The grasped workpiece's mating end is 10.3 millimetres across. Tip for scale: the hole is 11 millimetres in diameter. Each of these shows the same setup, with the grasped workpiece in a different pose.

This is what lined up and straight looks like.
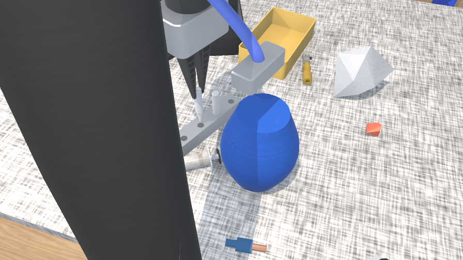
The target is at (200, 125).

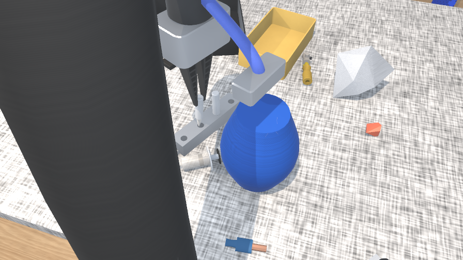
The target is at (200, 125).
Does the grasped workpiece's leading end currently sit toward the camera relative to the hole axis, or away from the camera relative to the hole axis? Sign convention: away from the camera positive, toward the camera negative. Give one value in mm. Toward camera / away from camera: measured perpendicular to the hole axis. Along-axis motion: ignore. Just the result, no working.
-1
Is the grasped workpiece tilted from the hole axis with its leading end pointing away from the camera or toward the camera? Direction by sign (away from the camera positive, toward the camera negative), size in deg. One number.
4
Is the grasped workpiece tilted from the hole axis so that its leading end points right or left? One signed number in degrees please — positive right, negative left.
-4
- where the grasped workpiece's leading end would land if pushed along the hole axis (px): (199, 125)
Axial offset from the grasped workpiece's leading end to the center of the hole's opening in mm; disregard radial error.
Hard to tell from this far: roughly 0 to 51 mm. A closer look would settle it.

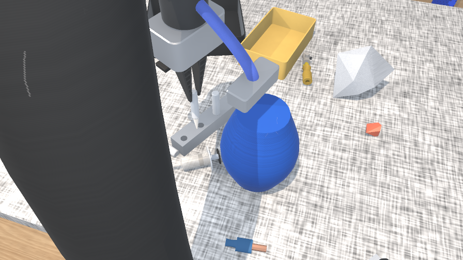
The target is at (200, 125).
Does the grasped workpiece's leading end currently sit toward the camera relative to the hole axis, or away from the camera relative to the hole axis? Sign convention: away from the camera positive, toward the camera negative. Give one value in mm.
-7
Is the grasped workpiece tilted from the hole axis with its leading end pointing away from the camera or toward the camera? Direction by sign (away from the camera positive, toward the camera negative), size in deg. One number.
-14
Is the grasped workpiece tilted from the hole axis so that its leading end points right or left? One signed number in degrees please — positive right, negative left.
0
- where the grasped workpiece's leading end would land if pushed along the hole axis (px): (197, 128)
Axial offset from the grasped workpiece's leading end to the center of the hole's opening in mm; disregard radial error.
Hard to tell from this far: roughly 0 to 51 mm. A closer look would settle it.

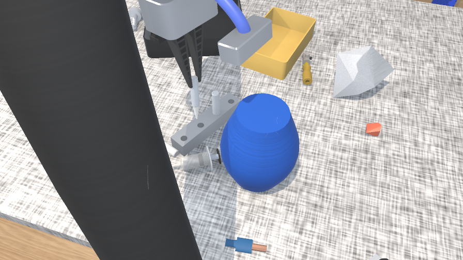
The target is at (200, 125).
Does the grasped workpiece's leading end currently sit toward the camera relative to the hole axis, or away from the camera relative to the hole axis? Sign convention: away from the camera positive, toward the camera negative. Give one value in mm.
-5
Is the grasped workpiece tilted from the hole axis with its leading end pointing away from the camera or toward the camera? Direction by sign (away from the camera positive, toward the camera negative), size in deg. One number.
-20
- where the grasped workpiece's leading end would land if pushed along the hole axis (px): (197, 127)
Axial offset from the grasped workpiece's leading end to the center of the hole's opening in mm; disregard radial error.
Hard to tell from this far: roughly 15 to 72 mm. A closer look would settle it.

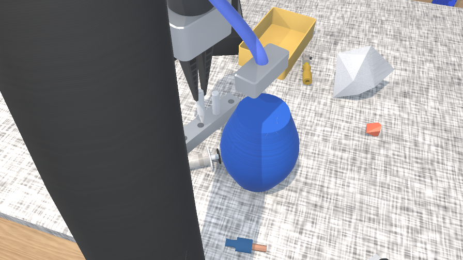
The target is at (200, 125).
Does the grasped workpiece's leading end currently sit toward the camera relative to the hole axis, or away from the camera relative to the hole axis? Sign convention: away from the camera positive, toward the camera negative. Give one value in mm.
-5
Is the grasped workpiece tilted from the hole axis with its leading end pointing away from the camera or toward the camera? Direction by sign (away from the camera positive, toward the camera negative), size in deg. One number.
1
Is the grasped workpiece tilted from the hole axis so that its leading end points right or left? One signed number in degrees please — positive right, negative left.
0
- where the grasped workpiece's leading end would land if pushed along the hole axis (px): (202, 127)
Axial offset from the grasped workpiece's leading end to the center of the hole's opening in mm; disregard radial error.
Hard to tell from this far: roughly 5 to 62 mm. A closer look would settle it.

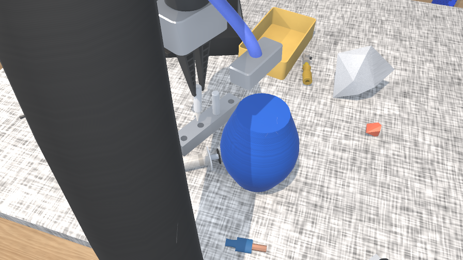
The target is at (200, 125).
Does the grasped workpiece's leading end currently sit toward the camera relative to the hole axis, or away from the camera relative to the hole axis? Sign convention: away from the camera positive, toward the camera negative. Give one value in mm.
3
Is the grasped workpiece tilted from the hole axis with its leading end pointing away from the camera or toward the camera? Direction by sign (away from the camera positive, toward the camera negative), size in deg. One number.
-5
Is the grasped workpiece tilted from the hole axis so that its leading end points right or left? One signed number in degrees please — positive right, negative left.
-4
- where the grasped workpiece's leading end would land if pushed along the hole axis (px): (198, 124)
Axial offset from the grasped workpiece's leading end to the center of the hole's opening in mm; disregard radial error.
Hard to tell from this far: roughly 1 to 59 mm. A closer look would settle it.

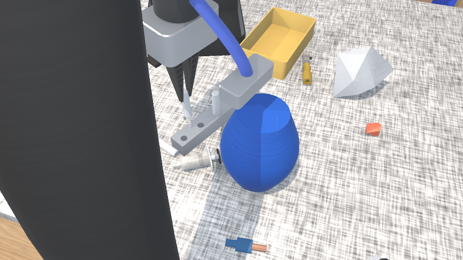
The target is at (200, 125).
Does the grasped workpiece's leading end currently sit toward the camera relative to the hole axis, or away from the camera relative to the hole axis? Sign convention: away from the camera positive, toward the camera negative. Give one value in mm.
-6
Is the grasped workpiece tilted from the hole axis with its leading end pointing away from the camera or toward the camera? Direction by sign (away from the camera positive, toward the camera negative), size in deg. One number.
-4
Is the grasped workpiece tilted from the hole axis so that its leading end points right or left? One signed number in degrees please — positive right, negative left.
3
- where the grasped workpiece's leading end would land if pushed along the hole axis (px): (190, 129)
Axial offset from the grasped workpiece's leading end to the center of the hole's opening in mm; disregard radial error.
Hard to tell from this far: roughly 3 to 60 mm. A closer look would settle it.

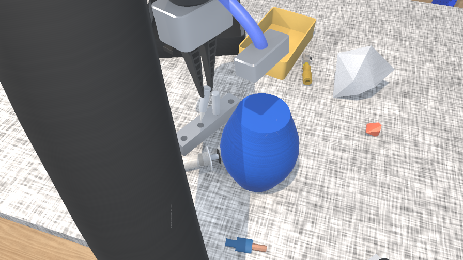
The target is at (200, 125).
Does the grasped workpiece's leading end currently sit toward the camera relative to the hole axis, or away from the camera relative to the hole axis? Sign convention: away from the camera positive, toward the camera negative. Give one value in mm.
-2
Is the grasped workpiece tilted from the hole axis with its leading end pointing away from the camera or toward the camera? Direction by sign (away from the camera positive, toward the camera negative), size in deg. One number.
0
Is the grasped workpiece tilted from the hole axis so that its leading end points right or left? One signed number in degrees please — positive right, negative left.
-10
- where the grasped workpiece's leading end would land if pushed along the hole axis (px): (201, 126)
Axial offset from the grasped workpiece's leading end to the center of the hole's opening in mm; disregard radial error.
Hard to tell from this far: roughly 8 to 65 mm. A closer look would settle it.
